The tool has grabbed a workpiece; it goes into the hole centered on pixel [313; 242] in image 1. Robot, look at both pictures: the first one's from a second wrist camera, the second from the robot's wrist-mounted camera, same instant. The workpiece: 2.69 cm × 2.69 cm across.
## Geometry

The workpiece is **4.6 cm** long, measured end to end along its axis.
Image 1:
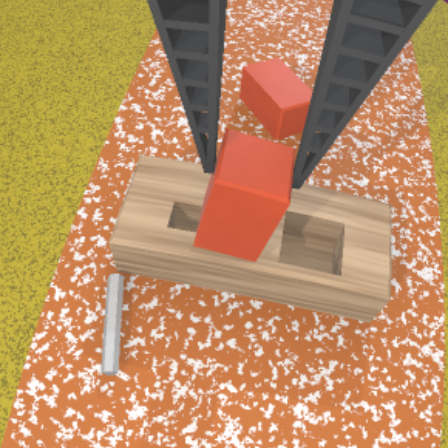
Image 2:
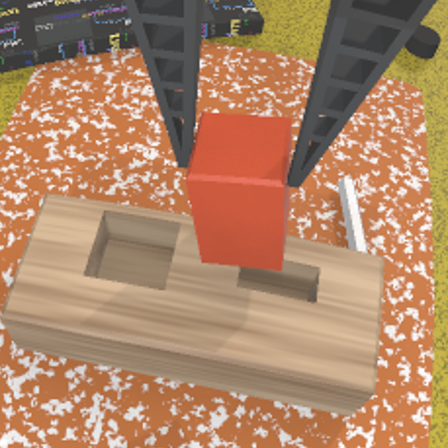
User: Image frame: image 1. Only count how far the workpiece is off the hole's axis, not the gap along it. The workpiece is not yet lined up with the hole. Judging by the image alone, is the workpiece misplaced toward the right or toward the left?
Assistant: Toward the left
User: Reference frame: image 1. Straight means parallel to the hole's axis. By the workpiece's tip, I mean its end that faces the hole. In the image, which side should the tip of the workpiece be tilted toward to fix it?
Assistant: Right
